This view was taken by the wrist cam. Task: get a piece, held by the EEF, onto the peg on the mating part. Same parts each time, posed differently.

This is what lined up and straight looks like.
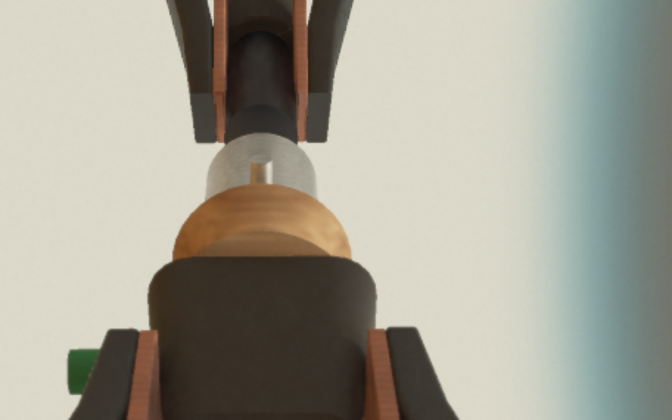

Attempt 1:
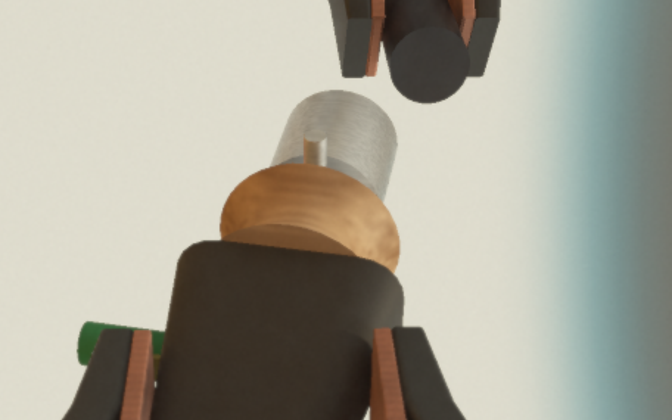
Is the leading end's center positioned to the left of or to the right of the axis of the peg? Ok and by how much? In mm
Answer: 17.8 mm left

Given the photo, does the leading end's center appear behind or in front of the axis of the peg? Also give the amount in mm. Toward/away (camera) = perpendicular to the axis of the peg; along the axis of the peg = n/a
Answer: 4.5 mm behind

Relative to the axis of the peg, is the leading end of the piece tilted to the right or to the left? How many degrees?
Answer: 15° right

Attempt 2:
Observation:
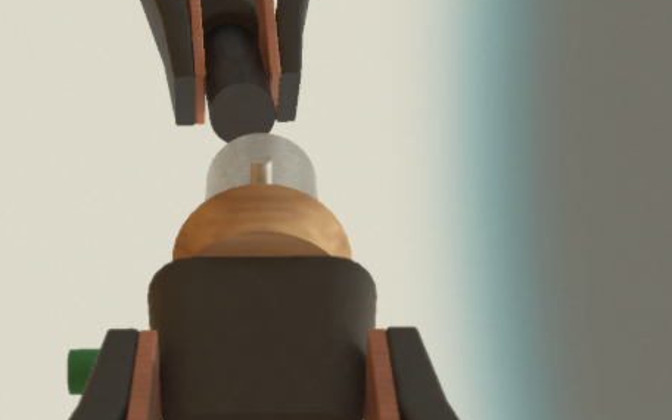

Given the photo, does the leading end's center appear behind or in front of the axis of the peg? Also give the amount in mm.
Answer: 5.2 mm in front

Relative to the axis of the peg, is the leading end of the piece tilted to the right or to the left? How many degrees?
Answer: 5° right
